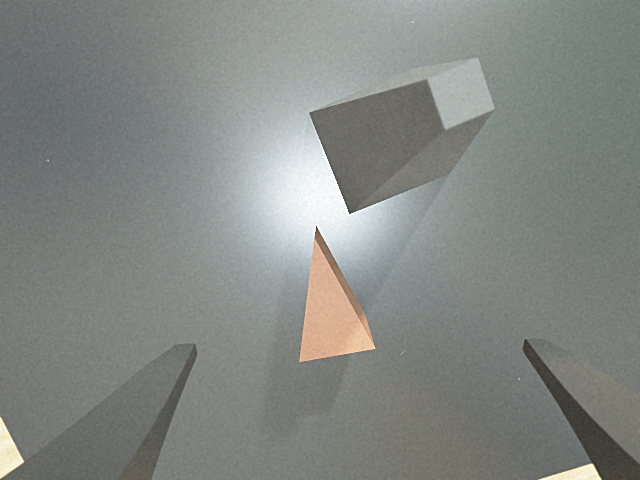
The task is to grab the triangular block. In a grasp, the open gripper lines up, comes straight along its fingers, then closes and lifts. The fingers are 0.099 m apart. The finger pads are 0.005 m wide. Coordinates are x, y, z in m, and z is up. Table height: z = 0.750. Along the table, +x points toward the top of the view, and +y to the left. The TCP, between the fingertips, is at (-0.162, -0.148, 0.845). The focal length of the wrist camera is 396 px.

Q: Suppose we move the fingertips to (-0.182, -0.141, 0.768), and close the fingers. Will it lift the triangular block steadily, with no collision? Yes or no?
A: Yes
